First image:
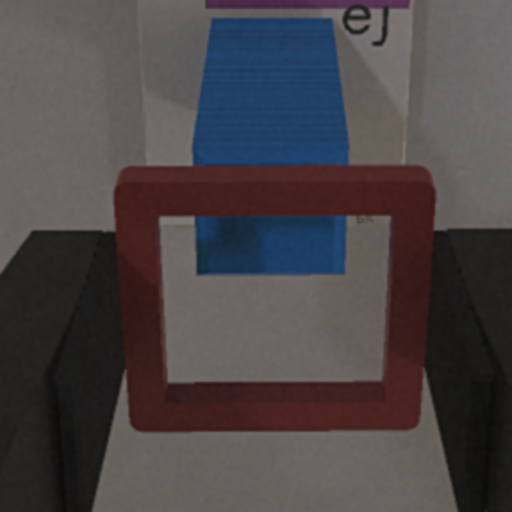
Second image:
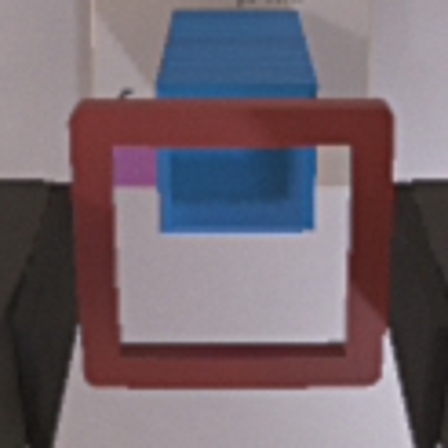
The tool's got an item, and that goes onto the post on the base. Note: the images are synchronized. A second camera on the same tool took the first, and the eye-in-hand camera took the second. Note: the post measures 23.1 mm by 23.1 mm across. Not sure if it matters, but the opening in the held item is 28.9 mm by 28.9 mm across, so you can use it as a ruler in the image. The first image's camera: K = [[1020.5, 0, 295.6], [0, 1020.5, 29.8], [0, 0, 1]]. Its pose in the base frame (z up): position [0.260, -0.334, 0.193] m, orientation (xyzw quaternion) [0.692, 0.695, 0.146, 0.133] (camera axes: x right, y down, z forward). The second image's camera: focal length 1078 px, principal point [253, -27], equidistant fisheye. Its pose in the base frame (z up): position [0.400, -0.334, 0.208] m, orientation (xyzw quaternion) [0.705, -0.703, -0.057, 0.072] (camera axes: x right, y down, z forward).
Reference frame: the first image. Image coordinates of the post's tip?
[270, 219]
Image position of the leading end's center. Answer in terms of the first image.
[275, 293]
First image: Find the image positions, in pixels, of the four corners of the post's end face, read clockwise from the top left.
[205, 163], [336, 163], [333, 272], [208, 272]
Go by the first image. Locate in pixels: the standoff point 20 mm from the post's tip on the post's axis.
[270, 304]
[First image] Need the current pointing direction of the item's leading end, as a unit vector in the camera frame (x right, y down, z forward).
[-0.02, -0.39, 0.92]
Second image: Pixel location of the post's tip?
[236, 164]
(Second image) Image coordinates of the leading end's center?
[232, 243]
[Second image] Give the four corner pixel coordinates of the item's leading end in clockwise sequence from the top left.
[72, 96], [391, 96], [378, 370], [87, 371]
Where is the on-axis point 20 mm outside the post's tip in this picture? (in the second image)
[237, 220]
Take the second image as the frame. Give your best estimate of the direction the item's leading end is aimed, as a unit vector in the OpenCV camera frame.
[-0.02, -0.18, 0.98]
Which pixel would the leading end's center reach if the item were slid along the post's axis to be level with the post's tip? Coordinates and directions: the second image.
[231, 181]
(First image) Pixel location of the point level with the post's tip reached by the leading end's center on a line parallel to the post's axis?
[275, 204]
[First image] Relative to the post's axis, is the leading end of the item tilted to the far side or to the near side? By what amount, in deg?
0.0°
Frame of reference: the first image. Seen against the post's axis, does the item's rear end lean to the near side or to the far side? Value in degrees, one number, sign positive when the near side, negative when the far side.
0.0
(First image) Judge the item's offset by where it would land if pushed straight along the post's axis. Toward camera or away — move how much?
2.6 mm away from the camera.
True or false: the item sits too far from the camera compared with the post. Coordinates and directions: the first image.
False
